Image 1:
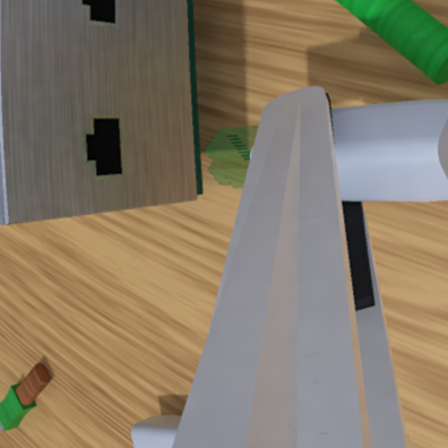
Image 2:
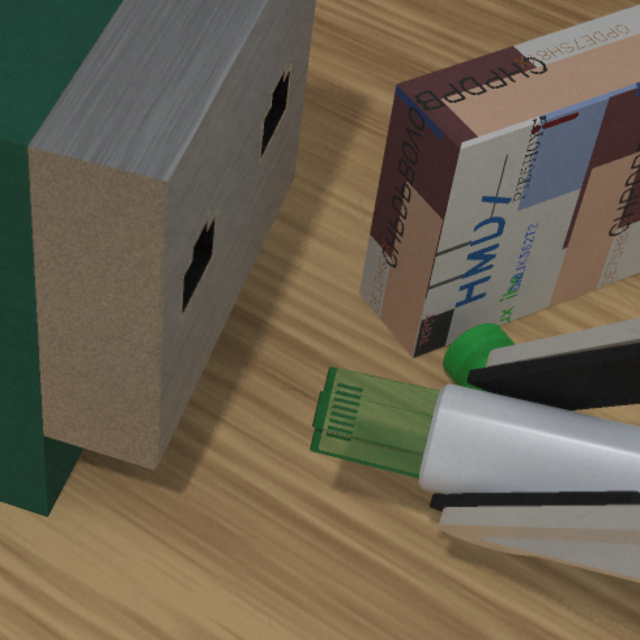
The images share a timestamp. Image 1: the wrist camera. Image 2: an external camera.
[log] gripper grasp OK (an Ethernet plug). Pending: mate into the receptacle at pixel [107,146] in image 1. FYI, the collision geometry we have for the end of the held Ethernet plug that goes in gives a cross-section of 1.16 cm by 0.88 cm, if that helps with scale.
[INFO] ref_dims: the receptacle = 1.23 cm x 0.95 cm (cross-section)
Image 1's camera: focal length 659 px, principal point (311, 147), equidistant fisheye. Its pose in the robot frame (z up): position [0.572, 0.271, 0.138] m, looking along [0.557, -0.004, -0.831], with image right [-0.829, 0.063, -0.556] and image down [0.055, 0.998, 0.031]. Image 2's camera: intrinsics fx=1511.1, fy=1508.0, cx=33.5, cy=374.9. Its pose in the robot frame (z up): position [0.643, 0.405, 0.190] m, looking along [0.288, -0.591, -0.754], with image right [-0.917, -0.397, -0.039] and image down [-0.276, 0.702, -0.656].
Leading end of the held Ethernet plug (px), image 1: (226, 158)
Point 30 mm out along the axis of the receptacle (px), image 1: (207, 137)
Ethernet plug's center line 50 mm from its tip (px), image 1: (434, 150)
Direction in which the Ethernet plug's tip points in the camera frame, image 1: [-0.78, 0.04, 0.63]
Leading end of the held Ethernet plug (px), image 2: (323, 408)
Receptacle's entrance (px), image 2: (198, 265)
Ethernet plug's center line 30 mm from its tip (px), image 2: (551, 462)
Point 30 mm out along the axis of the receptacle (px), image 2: (422, 325)
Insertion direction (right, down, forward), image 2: [-0.92, -0.28, 0.29]
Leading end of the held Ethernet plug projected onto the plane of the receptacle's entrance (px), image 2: (183, 367)
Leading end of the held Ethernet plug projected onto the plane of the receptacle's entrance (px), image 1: (162, 162)

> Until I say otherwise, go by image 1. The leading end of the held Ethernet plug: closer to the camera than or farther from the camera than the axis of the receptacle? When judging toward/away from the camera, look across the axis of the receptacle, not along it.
Farther

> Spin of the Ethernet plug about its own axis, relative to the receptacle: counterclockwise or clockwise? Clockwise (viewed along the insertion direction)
Counterclockwise

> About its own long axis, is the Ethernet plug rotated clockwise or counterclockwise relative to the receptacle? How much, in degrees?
Counterclockwise, 43.1 degrees

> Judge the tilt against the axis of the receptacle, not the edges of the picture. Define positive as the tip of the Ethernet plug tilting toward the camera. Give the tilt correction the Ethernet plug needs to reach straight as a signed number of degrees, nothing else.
5.2

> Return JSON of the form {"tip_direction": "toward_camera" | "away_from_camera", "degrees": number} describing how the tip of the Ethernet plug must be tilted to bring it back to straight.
{"tip_direction": "toward_camera", "degrees": 5.2}

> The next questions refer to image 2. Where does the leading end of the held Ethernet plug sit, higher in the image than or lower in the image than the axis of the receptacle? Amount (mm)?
Lower, 13.9 mm

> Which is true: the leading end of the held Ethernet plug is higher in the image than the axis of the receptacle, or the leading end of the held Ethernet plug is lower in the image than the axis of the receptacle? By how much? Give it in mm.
Lower, 13.9 mm

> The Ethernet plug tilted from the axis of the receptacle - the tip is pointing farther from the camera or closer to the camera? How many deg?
Farther, 4.3 degrees
